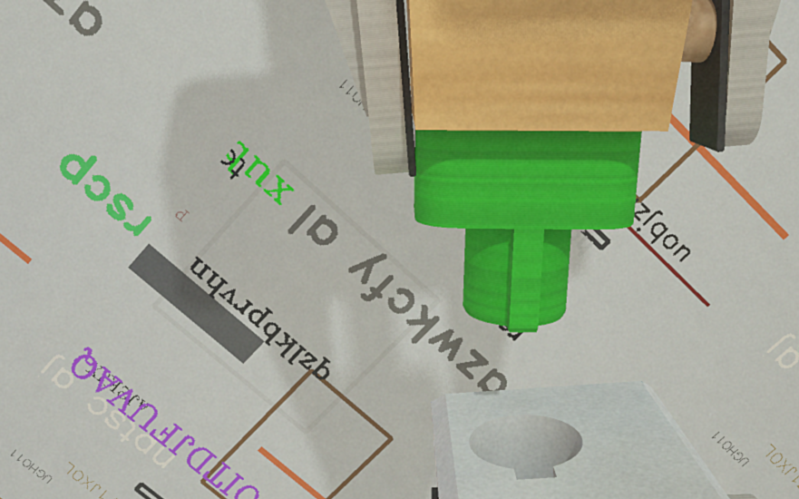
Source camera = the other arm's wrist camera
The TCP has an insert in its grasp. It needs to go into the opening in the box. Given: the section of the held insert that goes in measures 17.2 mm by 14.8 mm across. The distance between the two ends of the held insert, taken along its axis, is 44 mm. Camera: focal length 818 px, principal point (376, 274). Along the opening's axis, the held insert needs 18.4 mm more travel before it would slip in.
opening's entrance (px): (525, 440)
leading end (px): (513, 310)
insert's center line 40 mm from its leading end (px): (528, 23)
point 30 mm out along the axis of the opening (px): (517, 242)
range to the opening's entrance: 12.4 cm
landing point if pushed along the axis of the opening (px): (518, 424)
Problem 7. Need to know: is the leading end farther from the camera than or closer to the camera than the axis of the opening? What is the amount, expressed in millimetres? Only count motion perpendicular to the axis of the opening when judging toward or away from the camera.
farther, 4.9 mm
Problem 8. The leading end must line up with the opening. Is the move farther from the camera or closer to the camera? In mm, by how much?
closer, 4.9 mm
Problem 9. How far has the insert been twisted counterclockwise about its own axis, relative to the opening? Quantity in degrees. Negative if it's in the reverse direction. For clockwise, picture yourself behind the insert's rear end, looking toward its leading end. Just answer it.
0
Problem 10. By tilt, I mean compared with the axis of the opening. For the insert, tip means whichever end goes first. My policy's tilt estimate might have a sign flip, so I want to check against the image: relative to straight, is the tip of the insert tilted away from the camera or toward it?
The tip is tilted toward the camera.
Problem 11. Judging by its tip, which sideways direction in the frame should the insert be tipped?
Right
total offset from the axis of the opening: 5.0 mm
